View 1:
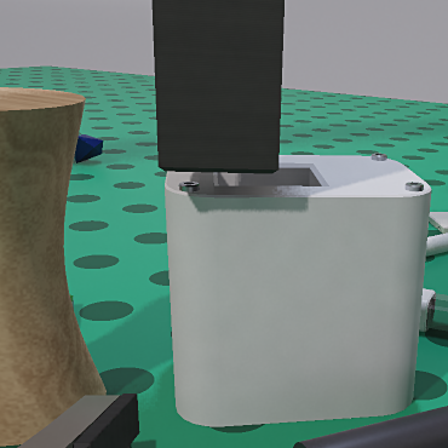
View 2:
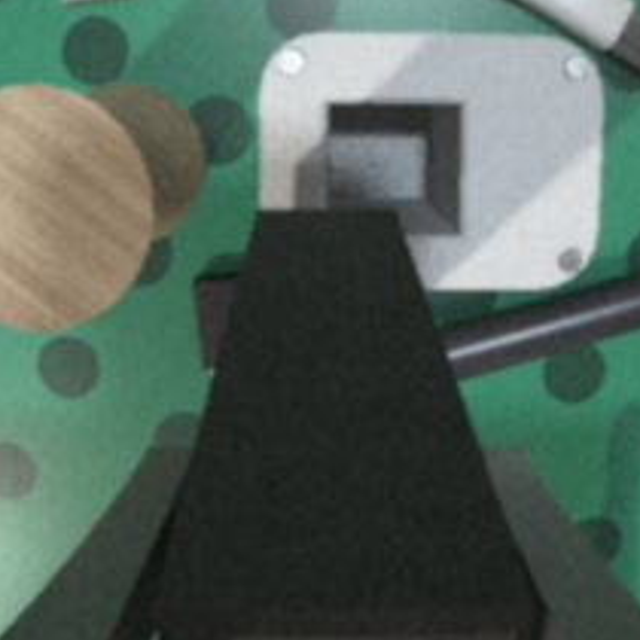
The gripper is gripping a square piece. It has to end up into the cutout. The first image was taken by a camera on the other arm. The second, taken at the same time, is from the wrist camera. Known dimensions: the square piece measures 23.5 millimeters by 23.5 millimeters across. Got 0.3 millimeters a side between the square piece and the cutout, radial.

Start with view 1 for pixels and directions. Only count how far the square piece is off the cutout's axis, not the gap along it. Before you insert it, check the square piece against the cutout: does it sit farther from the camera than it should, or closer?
Closer
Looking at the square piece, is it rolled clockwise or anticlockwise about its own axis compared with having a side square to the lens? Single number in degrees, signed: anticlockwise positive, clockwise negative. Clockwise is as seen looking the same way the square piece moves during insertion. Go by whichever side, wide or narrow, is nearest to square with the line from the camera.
1
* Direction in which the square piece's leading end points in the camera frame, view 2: [-0.02, -0.31, 0.95]
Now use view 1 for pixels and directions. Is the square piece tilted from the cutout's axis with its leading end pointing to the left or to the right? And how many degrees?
1° left
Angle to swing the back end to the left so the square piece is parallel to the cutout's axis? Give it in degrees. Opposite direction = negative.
1
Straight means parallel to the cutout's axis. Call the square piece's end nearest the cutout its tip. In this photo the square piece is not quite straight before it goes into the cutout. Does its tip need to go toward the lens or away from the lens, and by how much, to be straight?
Toward the lens, 4°
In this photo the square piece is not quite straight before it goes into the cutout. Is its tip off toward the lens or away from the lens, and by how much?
Away from the lens, 4°
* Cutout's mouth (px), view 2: x=394, y=170
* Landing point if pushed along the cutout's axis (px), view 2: x=326, y=265
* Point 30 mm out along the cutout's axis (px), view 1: x=268, y=43
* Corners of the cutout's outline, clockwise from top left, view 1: x=216, y=163, x=309, y=164, x=324, y=185, x=218, y=185
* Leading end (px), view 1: x=218, y=158
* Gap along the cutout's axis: 0.70 cm
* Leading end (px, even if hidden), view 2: x=326, y=273
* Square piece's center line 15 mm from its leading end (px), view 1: x=218, y=86
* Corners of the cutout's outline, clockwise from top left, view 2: x=326, y=102, x=462, y=104, x=460, y=237, x=327, y=237
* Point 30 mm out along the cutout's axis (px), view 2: x=406, y=192
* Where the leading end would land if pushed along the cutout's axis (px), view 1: x=218, y=190
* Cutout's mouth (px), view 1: x=267, y=173
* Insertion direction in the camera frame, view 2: [0.00, -0.24, 0.97]
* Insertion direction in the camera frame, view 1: [-0.05, 0.93, 0.36]
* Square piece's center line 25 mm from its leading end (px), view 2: x=327, y=320
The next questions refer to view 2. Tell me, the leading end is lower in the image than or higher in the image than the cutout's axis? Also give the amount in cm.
1.72 cm lower
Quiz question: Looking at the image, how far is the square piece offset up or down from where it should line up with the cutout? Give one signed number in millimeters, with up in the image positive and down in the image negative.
-17.2 mm
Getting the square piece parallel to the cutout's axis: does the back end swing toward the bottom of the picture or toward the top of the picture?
Up
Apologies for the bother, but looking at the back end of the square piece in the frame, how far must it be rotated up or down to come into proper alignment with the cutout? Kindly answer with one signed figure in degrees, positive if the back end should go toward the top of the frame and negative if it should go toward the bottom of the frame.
+4°
